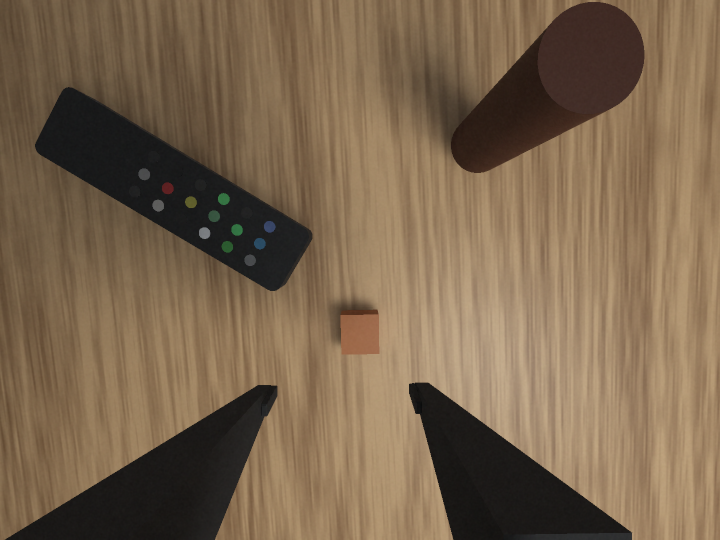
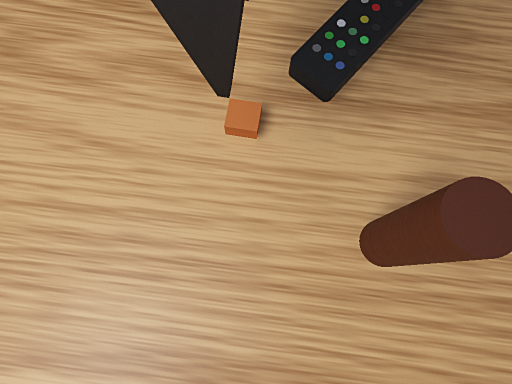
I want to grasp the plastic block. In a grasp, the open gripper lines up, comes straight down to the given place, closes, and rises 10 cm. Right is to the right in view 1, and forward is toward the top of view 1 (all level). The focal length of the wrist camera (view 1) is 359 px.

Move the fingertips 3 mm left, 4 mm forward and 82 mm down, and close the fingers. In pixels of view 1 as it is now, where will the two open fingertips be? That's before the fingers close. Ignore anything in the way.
(300, 331) and (386, 329)

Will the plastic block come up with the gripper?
Yes

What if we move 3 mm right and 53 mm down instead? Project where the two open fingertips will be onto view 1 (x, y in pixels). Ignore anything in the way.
(303, 351) and (401, 350)

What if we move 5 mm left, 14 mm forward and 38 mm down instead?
(283, 335) and (390, 333)
